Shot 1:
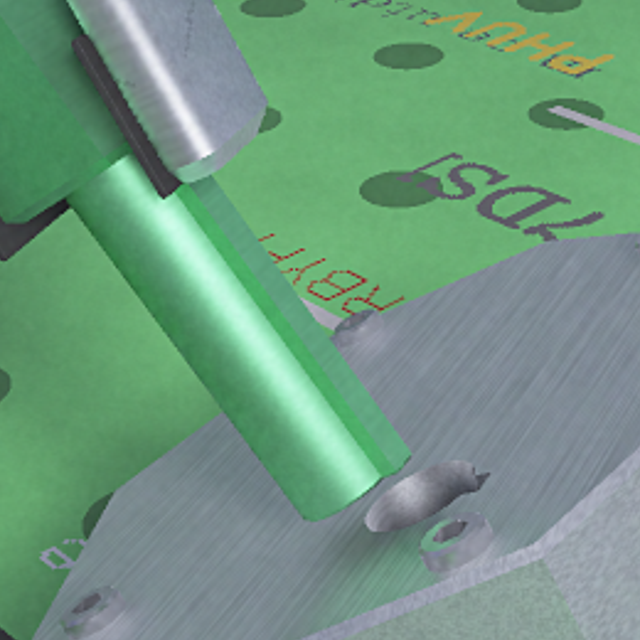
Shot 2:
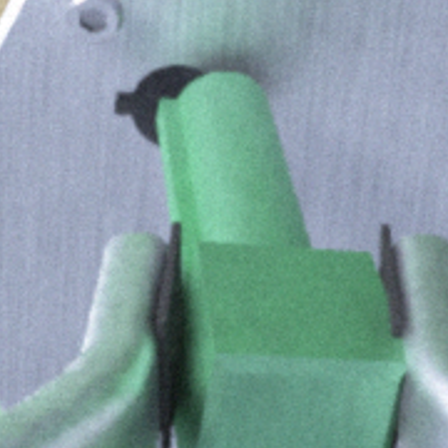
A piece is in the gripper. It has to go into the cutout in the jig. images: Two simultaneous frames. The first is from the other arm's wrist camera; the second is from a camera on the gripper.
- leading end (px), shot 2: (221, 113)
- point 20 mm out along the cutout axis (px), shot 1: (324, 319)
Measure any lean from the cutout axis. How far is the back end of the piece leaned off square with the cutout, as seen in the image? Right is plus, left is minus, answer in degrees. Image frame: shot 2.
9.1°
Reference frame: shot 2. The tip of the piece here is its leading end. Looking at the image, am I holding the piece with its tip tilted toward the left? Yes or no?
Yes
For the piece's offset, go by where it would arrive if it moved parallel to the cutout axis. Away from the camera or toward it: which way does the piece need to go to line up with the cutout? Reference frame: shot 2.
away
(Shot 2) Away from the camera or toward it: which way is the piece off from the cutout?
toward
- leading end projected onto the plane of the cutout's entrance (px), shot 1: (369, 514)
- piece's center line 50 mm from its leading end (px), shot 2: (287, 399)
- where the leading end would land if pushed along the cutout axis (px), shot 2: (223, 100)
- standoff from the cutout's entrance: 3.4 mm
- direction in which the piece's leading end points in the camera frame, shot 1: [0.55, 0.81, 0.20]
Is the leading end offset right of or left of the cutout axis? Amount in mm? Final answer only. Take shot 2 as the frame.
right, 5.3 mm
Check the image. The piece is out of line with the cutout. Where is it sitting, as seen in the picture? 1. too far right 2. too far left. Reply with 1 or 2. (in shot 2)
1
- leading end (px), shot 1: (353, 485)
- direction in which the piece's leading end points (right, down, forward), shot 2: [-0.16, -0.35, 0.92]
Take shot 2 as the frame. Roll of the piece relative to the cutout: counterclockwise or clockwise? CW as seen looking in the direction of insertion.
clockwise
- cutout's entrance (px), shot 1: (420, 495)
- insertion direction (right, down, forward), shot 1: [0.43, 0.86, 0.28]
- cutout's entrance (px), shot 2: (178, 108)
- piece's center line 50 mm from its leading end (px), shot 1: (38, 55)
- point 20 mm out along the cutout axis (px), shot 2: (163, 196)
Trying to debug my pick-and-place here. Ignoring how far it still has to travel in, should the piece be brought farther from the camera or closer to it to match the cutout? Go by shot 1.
Closer
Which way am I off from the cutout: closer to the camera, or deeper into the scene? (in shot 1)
Deeper into the scene.
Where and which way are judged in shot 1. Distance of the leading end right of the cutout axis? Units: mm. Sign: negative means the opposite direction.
-5.1
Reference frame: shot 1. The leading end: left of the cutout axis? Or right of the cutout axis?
left
